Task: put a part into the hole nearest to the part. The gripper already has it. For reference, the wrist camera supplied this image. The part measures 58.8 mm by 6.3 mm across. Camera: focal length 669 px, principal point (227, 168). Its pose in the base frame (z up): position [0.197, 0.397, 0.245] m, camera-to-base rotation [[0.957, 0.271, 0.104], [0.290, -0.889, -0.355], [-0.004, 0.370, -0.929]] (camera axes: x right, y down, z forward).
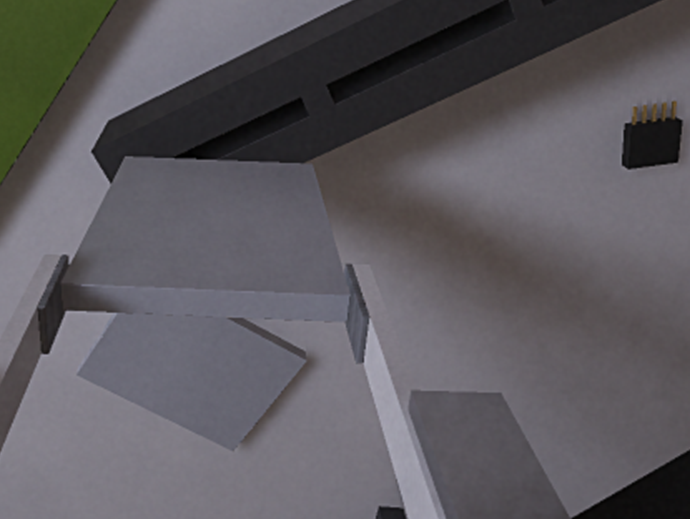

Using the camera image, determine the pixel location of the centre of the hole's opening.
(222, 145)

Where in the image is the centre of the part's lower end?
(218, 169)

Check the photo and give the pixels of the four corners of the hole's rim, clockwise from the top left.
(137, 174), (300, 97), (309, 116), (147, 191)

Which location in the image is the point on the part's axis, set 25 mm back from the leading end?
(215, 200)

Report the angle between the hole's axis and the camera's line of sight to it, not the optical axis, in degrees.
19.8

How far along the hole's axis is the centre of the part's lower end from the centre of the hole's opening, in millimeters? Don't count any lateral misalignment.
9.8 mm

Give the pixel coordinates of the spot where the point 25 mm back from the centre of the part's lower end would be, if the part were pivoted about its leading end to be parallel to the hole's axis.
(217, 202)

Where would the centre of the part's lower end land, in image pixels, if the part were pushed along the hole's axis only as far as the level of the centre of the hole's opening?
(219, 158)

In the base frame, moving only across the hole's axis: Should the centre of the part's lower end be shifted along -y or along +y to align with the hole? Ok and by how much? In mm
4.4 mm +y

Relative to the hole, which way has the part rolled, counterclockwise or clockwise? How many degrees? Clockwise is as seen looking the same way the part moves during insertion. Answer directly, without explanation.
28.5 degrees clockwise

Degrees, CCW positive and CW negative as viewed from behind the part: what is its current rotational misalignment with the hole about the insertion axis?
-28.5°

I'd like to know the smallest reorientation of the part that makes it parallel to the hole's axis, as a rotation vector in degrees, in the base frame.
[1, 2, 0]

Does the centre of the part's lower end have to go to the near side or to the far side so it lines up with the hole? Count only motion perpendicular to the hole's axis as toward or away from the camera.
near side

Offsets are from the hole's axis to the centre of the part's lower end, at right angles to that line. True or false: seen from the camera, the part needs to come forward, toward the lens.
True

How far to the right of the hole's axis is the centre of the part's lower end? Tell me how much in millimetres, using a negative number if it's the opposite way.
-0.9

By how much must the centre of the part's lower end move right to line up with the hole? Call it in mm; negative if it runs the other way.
+0.9

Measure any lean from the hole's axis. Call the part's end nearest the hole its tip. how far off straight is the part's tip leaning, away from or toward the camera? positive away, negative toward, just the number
+1.7°

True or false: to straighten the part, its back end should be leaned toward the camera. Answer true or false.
false

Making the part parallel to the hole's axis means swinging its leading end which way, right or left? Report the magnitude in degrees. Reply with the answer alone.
1.1 degrees left

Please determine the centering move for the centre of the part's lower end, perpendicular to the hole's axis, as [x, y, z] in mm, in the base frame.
[-0.2, 4.4, 0.0]
